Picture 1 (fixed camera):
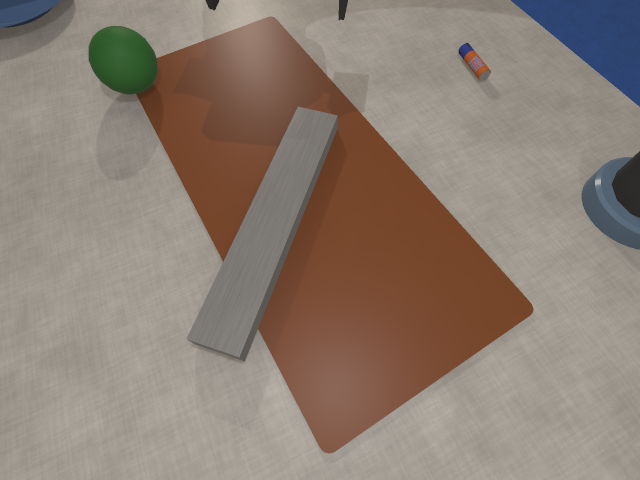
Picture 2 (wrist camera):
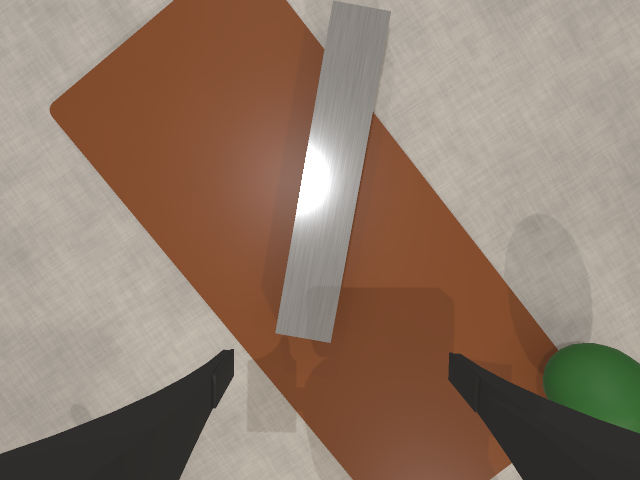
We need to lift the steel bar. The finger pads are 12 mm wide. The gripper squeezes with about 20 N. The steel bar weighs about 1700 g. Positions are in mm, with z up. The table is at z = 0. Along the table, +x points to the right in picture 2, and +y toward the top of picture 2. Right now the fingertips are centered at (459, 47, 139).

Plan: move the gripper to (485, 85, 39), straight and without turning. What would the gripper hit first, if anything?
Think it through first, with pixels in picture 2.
Path of the gripper's tip: (341, 364) to (368, 251)
Height above the table: 139 mm to 39 mm
Nothing is in the way.
Answer: Nothing

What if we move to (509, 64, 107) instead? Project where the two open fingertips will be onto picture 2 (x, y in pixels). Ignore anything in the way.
(348, 303) and (523, 306)

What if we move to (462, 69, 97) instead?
(258, 290) and (423, 292)

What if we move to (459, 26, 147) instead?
(229, 423) and (455, 427)

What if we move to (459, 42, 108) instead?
(249, 347) and (425, 350)
